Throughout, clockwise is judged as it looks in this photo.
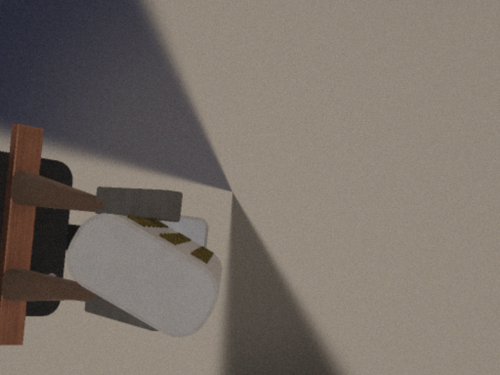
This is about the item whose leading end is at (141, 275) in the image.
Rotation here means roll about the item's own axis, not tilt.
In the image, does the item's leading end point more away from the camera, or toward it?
toward

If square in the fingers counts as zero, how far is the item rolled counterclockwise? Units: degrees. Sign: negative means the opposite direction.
-24
